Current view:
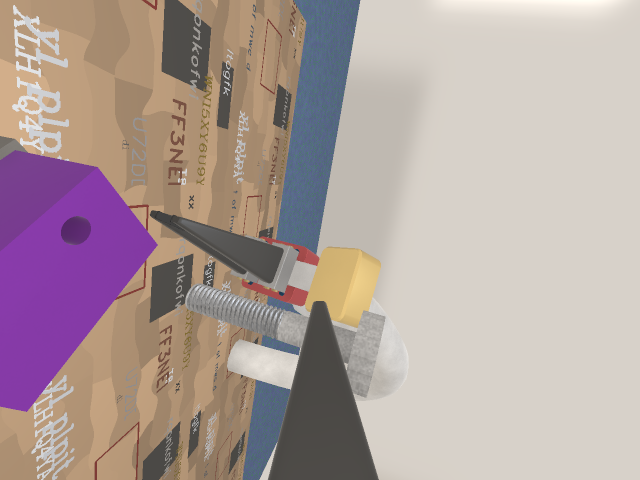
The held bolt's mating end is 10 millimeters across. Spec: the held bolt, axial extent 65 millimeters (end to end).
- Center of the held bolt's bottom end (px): (194, 296)
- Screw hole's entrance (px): (76, 230)
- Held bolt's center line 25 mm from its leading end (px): (257, 316)
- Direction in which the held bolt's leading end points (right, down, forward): [-0.94, -0.23, 0.24]
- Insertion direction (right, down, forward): [-0.95, -0.21, 0.21]
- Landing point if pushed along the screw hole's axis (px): (84, 264)

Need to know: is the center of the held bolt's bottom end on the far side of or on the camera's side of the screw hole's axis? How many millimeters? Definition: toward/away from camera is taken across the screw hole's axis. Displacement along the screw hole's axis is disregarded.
9.0 mm to the far side

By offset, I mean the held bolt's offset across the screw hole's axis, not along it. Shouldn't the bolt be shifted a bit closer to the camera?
Yes

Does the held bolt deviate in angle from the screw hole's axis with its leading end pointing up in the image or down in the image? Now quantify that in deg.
1 deg up

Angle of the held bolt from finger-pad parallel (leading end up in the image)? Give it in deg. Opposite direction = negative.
+7

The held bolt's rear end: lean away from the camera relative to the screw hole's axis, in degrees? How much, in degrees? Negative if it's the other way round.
-1
